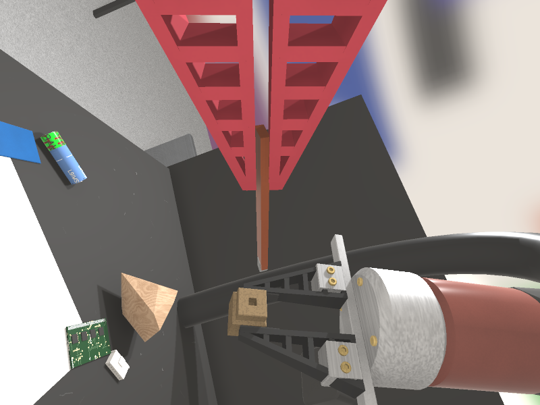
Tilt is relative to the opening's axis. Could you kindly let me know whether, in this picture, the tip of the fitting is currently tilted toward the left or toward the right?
The tip is tilted toward the right.
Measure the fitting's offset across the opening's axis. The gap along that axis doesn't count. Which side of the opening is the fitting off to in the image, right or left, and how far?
Left, 2.3 mm
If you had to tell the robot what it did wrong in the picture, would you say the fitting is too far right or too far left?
I'd say it's too far left.
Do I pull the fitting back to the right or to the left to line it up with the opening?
right
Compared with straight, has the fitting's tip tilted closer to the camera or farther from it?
Farther from the camera.
